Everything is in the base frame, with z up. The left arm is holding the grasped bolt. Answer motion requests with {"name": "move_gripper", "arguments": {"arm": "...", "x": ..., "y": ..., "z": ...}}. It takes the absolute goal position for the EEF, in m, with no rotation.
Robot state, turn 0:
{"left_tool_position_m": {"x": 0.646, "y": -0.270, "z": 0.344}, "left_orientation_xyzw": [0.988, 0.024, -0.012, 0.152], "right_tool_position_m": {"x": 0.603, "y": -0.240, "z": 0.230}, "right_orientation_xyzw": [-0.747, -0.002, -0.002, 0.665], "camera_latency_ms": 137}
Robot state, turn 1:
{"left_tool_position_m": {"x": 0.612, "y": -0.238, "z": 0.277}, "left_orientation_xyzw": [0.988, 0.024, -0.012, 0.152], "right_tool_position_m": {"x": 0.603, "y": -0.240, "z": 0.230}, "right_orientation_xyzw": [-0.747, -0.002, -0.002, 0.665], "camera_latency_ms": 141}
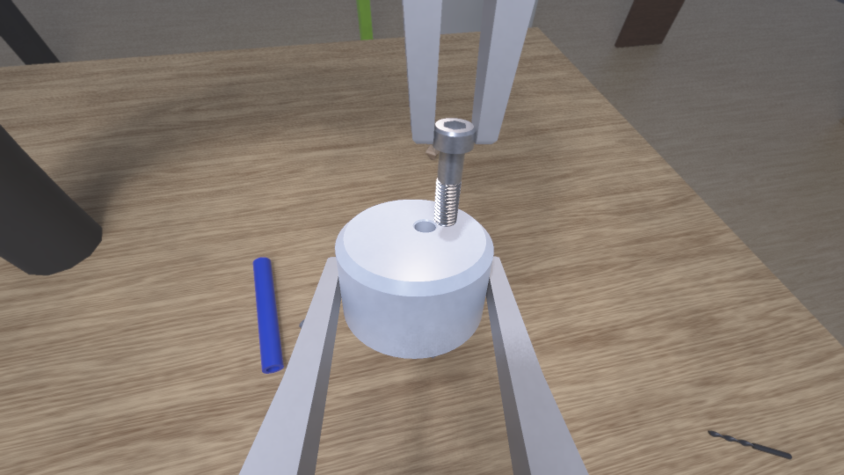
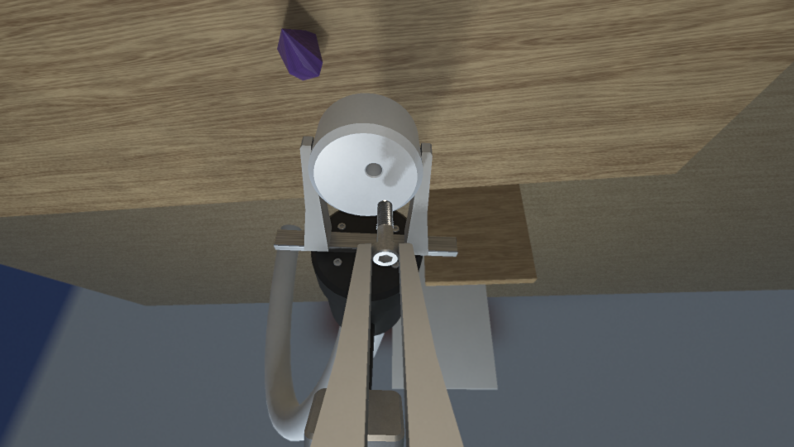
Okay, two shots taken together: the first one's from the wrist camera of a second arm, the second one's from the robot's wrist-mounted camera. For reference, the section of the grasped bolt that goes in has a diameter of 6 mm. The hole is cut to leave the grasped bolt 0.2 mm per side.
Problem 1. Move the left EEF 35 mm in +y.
{"name": "move_gripper", "arguments": {"arm": "left", "x": 0.612, "y": -0.203, "z": 0.277}}
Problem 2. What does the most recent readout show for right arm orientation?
[-0.747, -0.002, -0.002, 0.665]
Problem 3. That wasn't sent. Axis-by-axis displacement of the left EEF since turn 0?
{"x": -0.034, "y": 0.032, "z": -0.067}
